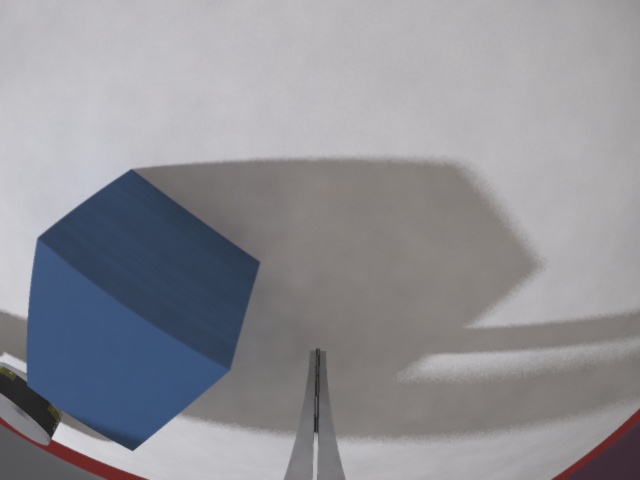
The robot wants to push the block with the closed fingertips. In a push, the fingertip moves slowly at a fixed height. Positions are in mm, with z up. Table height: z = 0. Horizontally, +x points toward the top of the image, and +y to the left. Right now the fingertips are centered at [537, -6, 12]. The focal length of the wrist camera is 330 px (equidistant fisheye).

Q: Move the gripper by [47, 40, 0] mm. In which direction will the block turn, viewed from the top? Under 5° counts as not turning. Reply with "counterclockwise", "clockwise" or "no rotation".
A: counterclockwise
